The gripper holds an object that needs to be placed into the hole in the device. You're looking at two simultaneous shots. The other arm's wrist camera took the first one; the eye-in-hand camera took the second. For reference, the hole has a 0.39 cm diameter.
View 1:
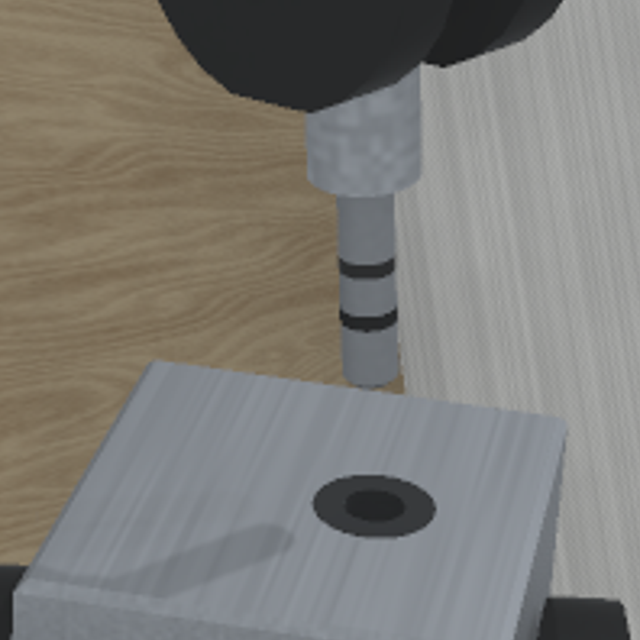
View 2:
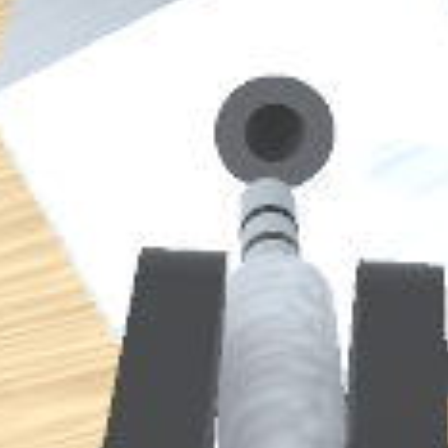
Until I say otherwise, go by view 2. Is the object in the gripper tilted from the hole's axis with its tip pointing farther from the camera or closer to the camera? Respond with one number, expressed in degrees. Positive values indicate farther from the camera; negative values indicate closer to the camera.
-3
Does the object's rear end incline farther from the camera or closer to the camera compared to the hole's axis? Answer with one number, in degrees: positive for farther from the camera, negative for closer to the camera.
3
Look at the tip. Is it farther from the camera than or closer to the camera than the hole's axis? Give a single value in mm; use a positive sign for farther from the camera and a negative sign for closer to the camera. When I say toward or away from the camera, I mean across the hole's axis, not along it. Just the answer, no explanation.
1
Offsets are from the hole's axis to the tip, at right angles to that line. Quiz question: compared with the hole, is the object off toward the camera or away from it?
Away from it
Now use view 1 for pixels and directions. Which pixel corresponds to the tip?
[370, 379]
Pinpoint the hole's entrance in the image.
[374, 506]
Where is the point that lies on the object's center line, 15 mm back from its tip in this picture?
[364, 157]
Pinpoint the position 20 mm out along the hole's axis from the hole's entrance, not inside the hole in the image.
[397, 214]
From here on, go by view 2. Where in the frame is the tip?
[266, 200]
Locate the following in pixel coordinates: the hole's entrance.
[274, 132]
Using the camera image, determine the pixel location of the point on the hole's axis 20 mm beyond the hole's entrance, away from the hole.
[262, 259]
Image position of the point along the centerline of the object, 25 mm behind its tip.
[281, 406]
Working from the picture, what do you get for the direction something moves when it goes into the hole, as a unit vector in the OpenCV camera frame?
[-0.06, -0.16, 0.99]
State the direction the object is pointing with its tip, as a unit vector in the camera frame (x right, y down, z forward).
[-0.13, -0.22, 0.97]
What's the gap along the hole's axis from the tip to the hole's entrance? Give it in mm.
8 mm
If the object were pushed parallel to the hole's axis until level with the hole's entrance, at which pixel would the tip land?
[271, 150]
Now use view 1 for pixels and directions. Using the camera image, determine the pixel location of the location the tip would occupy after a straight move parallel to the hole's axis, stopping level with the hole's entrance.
[361, 498]
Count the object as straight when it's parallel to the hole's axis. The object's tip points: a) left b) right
b
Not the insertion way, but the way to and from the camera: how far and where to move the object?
1 mm closer to the camera
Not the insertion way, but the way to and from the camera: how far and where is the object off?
1 mm too far from the camera
